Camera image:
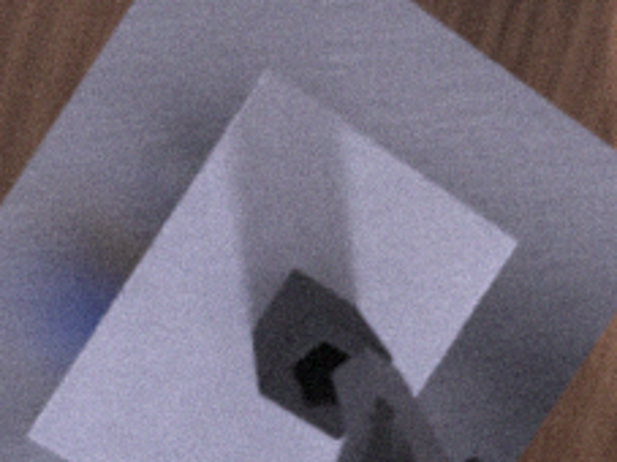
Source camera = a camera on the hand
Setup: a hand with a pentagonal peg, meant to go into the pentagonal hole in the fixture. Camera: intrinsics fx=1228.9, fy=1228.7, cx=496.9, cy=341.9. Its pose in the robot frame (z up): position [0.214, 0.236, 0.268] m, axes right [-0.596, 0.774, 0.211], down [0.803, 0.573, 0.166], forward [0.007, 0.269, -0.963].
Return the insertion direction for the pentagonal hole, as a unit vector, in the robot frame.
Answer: [0.00, 0.00, -1.00]
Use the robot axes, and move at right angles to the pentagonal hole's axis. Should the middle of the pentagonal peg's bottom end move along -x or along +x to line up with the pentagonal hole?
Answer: +x
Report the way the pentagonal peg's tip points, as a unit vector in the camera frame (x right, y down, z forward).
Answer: [-0.17, -0.15, 0.97]
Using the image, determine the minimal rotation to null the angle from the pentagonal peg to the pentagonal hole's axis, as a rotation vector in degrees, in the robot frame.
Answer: [-2, -1, 0]
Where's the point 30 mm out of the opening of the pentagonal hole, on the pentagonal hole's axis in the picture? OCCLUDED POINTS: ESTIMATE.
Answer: (346, 424)
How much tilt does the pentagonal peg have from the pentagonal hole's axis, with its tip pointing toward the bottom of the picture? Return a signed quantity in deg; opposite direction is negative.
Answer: 1
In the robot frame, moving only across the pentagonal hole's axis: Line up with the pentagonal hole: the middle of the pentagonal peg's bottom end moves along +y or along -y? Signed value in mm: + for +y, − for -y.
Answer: -3.1
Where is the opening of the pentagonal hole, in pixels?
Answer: (326, 374)
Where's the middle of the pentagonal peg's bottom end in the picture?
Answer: (366, 381)
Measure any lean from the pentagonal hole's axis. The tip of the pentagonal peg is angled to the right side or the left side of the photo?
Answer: It is angled to the right side.
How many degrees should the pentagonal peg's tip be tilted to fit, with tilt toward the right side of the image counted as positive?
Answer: -2°
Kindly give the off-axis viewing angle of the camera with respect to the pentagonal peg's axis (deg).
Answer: 11°
